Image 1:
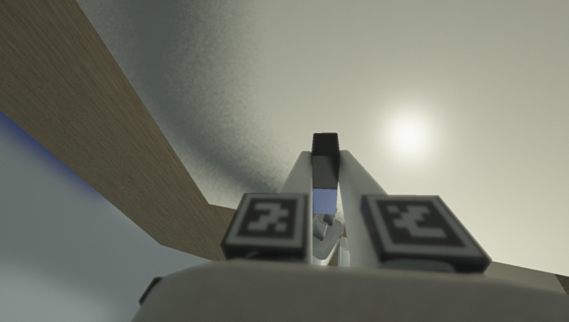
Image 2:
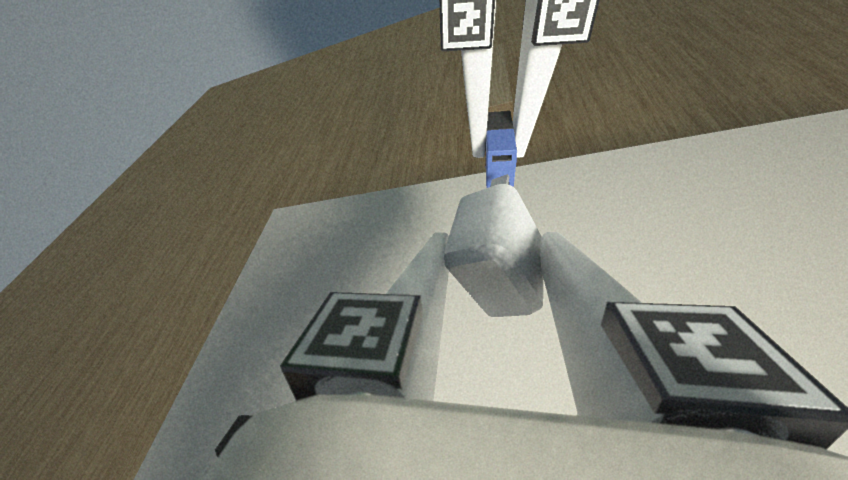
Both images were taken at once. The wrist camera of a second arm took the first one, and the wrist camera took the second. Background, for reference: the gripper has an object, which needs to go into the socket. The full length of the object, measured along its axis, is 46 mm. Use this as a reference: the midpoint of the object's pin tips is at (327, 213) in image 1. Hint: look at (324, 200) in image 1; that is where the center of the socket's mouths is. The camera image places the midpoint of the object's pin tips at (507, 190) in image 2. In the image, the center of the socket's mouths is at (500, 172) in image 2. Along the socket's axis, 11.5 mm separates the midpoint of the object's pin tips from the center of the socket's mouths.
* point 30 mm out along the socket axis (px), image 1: (323, 234)
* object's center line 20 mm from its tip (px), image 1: (321, 234)
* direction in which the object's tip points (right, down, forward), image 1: [0.05, -0.80, -0.60]
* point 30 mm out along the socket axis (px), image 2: (505, 223)
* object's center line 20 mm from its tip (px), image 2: (502, 227)
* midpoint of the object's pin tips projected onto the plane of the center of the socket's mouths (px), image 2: (505, 172)
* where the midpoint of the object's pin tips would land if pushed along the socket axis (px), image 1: (328, 199)
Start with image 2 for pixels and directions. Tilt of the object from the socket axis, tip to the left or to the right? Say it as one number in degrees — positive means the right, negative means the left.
9
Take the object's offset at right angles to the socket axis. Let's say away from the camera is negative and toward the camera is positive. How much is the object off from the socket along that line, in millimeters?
-0.8 mm
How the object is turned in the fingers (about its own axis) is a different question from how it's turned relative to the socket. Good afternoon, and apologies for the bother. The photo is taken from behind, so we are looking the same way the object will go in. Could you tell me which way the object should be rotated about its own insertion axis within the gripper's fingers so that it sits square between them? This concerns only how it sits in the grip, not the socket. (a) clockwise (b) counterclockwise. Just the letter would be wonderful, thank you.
a
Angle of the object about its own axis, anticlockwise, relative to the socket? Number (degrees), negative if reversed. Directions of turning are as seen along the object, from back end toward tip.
28
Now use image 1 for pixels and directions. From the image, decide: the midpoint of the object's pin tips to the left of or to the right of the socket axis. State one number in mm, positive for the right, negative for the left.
1.9
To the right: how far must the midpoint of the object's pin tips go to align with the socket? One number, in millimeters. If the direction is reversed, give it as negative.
-1.9
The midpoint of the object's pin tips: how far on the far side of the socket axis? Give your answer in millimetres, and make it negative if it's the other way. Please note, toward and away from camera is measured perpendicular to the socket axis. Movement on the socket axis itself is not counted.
0.6
